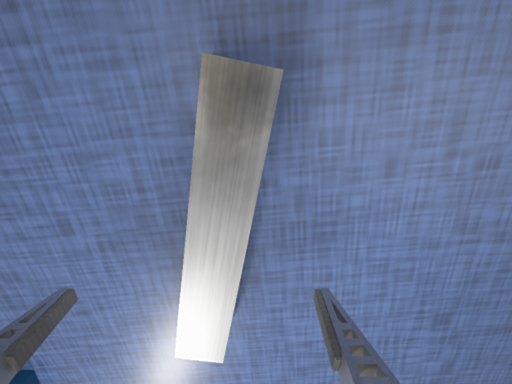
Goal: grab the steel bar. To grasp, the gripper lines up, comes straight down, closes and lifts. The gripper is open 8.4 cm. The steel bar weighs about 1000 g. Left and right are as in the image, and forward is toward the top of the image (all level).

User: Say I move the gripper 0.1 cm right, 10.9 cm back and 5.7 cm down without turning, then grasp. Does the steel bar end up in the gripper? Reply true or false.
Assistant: false
